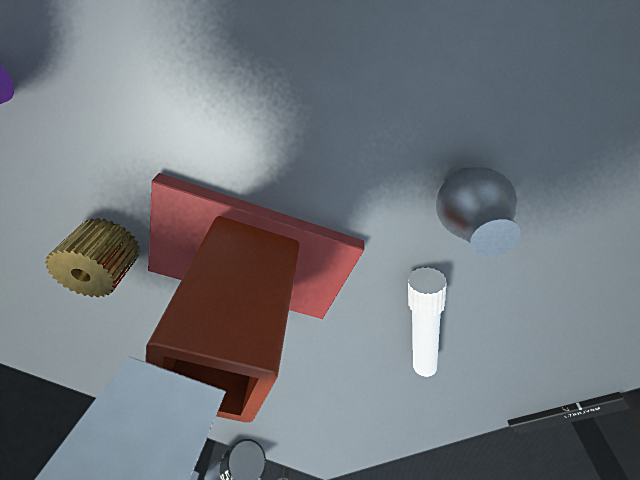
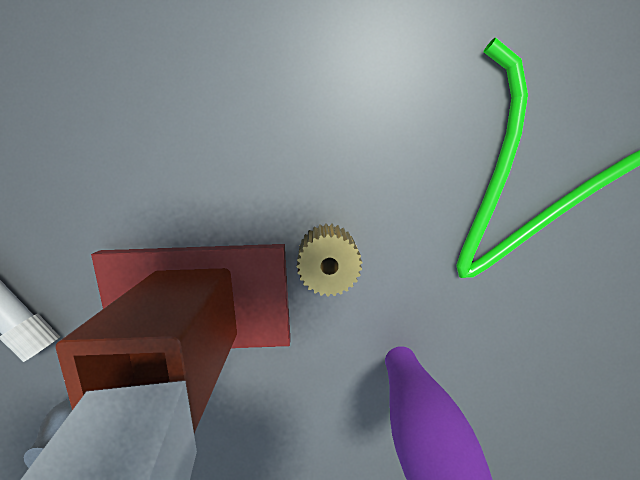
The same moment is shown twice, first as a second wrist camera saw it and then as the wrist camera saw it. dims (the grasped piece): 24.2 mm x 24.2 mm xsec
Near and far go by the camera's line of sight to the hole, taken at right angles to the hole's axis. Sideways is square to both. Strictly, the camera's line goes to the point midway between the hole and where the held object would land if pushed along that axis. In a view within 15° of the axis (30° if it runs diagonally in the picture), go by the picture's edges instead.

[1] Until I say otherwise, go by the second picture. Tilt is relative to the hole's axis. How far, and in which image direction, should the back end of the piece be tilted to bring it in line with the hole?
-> 7° to the left

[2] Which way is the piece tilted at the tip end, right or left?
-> Left

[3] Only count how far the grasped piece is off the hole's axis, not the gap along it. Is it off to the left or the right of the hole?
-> right

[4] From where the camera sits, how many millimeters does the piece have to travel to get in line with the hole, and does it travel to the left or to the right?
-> 8.7 mm, to the left

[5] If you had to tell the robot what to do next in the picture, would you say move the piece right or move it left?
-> I'd say move it left.
